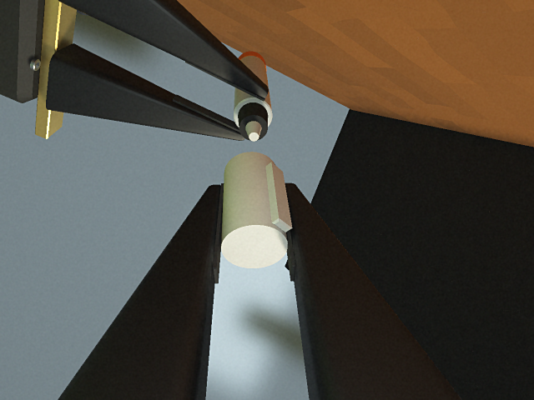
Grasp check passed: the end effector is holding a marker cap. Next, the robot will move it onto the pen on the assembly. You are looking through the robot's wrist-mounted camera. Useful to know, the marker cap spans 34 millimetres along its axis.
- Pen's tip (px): (253, 136)
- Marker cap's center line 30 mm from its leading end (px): (254, 238)
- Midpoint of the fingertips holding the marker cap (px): (252, 189)
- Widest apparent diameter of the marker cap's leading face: 53 px
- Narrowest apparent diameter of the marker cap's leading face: 42 px
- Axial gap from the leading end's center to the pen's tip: 29 mm
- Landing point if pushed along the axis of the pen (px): (249, 132)
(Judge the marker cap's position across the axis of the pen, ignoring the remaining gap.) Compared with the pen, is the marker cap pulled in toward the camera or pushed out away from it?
Pulled in
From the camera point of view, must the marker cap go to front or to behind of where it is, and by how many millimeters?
To behind, 2 mm
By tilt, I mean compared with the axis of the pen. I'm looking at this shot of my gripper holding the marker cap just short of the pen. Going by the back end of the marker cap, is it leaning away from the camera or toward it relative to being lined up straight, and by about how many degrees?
Away from the camera, 2°
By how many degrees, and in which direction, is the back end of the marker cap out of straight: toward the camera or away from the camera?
2°, away from the camera
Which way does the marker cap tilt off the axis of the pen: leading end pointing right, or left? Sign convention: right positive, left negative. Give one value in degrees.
-1
